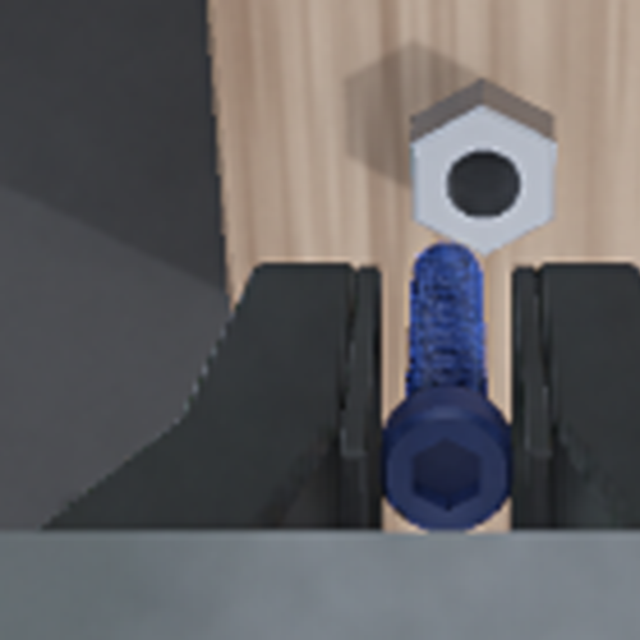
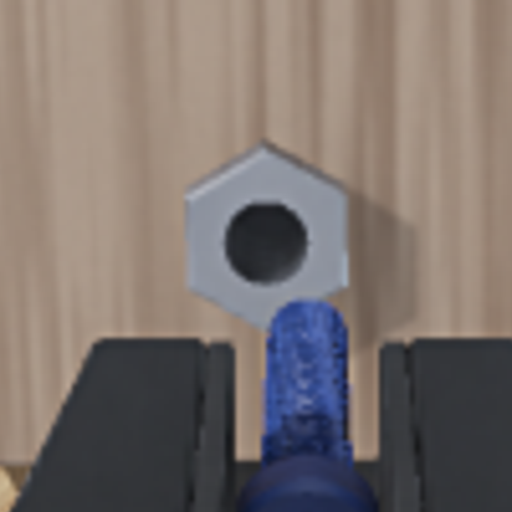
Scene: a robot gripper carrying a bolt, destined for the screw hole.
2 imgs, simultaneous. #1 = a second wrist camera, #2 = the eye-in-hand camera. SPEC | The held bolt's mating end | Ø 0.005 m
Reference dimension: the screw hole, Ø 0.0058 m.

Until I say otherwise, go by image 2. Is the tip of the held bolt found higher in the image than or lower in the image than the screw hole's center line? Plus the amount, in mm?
Lower, 2 mm
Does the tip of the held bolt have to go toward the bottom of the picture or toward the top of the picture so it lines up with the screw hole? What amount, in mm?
Up, 2 mm
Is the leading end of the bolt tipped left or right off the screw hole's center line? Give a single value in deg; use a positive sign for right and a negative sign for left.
0
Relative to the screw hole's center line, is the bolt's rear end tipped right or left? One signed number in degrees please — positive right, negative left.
0
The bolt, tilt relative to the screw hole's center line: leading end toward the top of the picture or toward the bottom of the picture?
Up
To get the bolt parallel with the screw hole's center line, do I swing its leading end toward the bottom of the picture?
Yes
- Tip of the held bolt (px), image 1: (446, 274)
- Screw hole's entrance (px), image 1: (483, 184)
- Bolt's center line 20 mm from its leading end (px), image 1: (446, 386)
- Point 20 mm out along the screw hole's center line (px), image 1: (485, 310)
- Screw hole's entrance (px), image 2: (266, 243)
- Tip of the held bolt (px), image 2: (307, 334)
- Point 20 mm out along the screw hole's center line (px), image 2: (263, 298)
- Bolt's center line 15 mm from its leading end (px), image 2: (307, 424)
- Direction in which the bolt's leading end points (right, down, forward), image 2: [0.00, -0.42, 0.91]
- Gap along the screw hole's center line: 19 mm
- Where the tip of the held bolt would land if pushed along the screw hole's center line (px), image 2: (305, 278)
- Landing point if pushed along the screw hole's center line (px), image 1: (448, 155)
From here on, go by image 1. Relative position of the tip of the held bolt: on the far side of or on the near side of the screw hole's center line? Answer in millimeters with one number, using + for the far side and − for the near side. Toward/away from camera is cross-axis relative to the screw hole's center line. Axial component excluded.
-2
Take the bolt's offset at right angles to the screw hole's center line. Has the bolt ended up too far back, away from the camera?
No
